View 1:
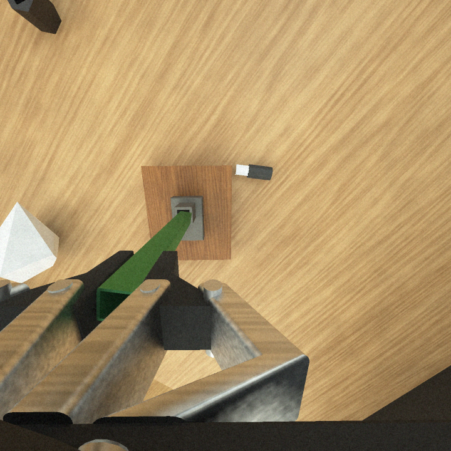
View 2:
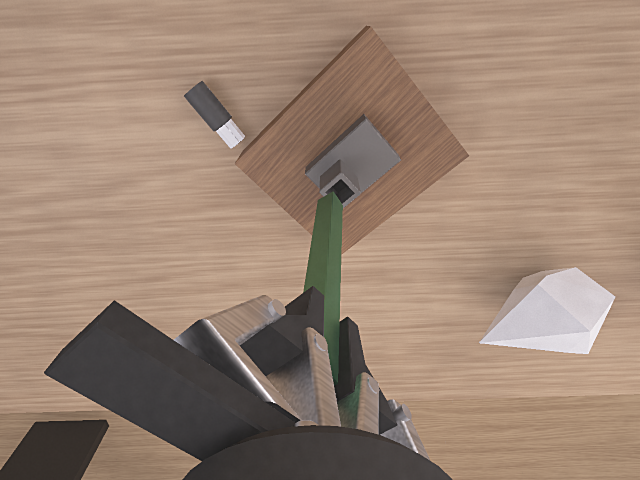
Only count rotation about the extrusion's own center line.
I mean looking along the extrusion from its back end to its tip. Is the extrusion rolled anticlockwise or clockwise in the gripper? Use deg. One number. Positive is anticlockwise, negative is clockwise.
-9
